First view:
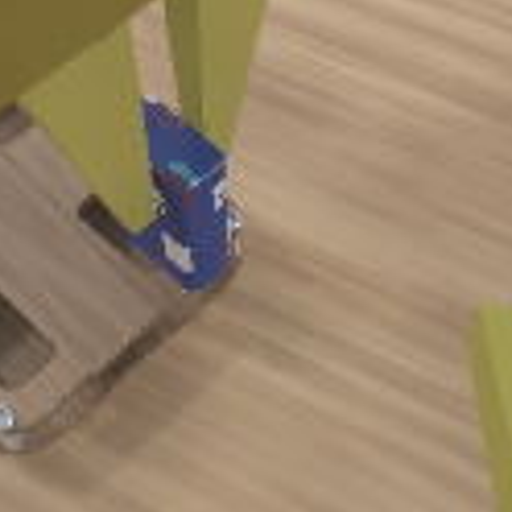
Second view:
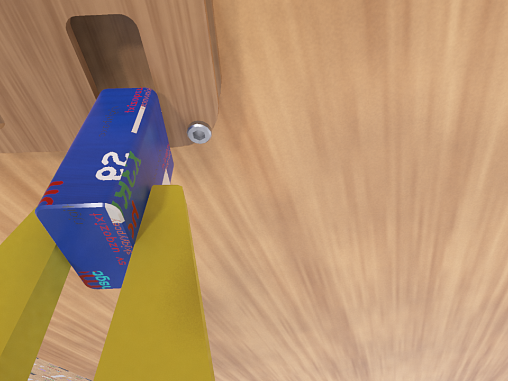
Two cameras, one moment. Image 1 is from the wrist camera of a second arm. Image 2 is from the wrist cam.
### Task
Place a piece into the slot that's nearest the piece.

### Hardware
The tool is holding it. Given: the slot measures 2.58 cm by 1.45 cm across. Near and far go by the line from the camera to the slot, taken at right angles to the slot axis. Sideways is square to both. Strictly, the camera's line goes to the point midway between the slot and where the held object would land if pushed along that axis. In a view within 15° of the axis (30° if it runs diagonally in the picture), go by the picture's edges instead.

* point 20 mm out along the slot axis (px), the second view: (89, 132)
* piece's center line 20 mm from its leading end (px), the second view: (120, 190)
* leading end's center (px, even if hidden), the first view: (177, 246)

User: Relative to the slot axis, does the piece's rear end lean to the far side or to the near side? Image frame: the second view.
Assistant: near side

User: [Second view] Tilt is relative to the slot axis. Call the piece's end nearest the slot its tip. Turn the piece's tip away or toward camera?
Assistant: toward

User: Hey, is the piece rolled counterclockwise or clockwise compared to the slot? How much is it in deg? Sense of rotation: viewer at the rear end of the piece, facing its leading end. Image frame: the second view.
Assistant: clockwise, 2°

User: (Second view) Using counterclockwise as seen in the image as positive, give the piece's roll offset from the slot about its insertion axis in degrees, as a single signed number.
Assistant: -2
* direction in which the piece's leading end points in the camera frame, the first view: [0.02, 0.50, 0.87]
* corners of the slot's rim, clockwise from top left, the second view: (59, 16), (133, 13), (164, 123), (107, 125)
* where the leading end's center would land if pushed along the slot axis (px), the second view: (143, 125)
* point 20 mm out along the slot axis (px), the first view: (121, 171)
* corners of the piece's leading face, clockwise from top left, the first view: (122, 231), (162, 200), (233, 261), (193, 294)
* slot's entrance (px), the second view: (118, 76)
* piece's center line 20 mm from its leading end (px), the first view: (169, 190)
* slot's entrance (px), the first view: (132, 224)
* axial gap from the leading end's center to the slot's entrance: 3 mm
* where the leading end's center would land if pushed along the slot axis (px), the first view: (178, 253)
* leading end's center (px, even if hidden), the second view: (140, 132)

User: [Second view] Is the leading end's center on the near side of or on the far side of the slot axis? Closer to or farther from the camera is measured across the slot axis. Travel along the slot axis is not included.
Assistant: far side
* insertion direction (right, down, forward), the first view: [0.01, 0.45, 0.89]
